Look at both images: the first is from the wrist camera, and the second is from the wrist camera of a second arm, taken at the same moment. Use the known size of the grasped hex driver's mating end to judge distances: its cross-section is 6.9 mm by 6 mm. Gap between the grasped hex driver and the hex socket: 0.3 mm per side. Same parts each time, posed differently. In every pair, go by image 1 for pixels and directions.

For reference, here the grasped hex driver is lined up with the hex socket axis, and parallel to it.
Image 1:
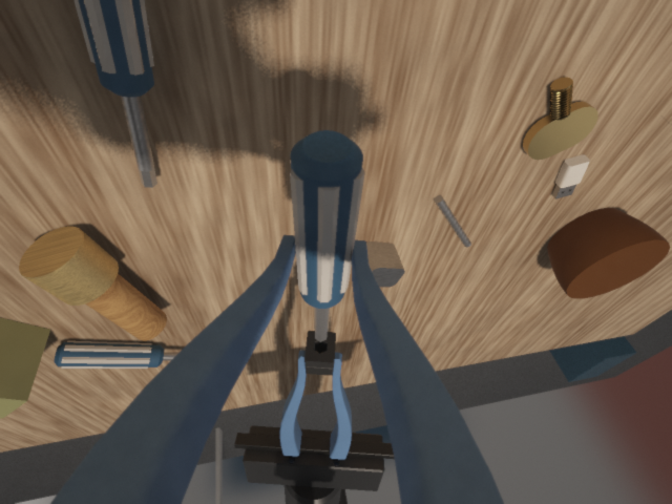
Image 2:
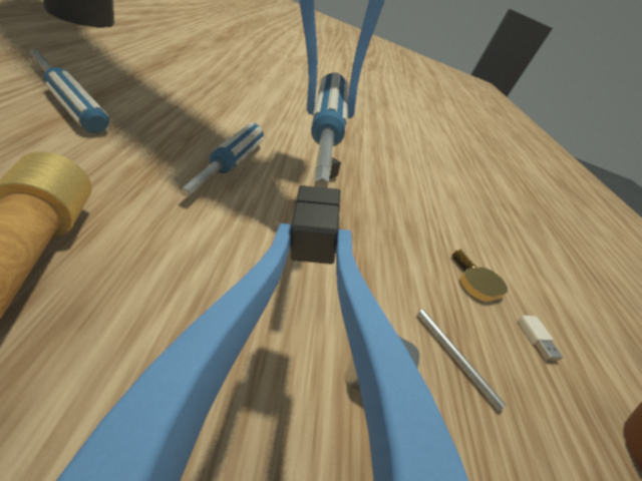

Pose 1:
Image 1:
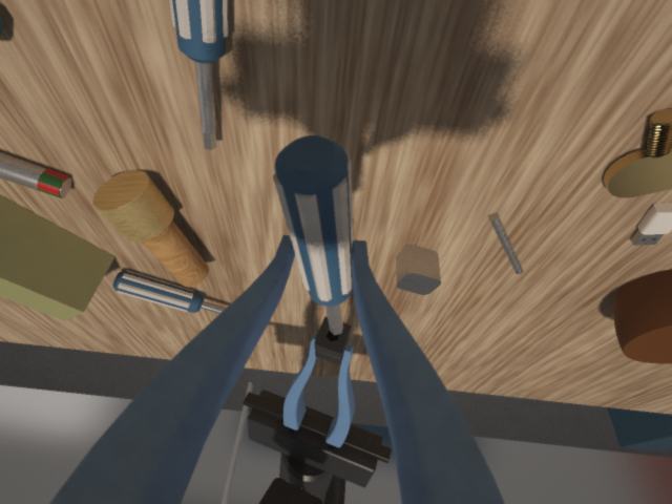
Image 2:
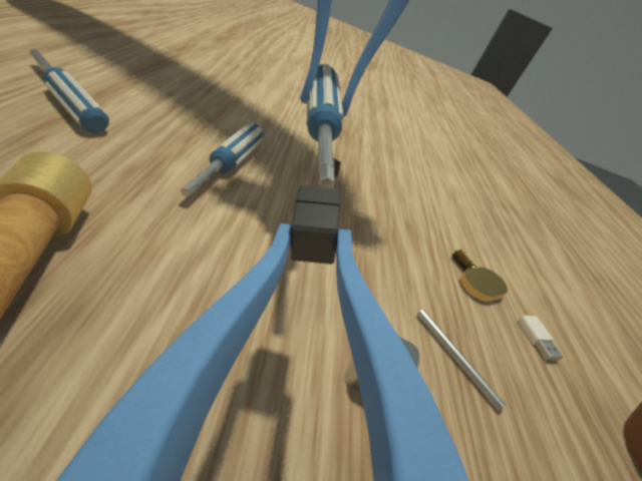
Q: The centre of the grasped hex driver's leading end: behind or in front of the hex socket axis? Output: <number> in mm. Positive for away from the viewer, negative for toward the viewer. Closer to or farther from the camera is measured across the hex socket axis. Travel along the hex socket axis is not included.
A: -1.9
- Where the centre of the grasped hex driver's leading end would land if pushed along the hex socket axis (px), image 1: (335, 338)
